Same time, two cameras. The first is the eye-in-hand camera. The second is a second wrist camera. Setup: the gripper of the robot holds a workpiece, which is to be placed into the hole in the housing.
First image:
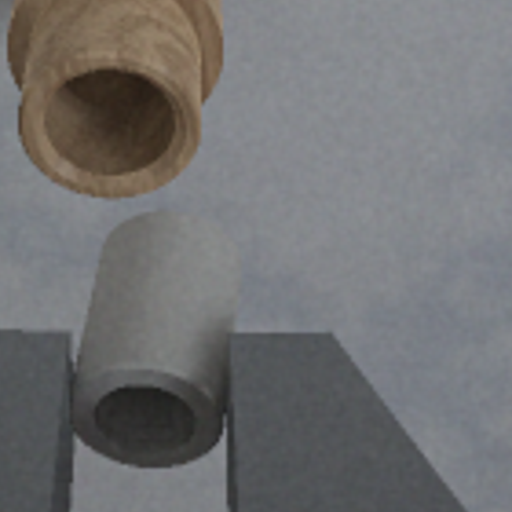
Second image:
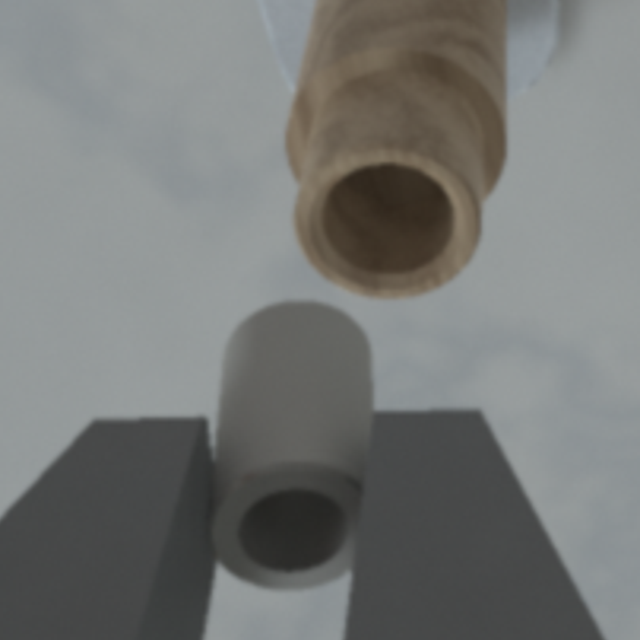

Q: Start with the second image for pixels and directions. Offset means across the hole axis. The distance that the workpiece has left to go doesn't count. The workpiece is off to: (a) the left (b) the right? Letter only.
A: a
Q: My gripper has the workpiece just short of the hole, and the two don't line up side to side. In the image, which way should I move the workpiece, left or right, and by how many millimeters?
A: Right, 5.0 mm
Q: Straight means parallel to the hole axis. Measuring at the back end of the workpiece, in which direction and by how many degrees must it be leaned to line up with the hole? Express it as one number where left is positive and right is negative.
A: +5°
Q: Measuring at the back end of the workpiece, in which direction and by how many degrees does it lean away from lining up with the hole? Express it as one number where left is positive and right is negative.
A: -5°
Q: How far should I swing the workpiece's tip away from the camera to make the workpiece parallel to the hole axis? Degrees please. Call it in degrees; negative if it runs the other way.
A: -2
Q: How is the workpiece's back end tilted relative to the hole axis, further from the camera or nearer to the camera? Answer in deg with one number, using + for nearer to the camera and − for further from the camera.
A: 2
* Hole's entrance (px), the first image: (109, 129)
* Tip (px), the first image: (171, 264)
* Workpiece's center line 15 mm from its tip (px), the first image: (146, 411)
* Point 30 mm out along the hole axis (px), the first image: (90, 388)
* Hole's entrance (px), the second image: (387, 226)
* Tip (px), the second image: (297, 361)
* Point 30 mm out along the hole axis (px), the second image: (355, 512)
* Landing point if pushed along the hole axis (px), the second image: (322, 222)
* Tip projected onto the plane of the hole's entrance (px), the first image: (172, 135)
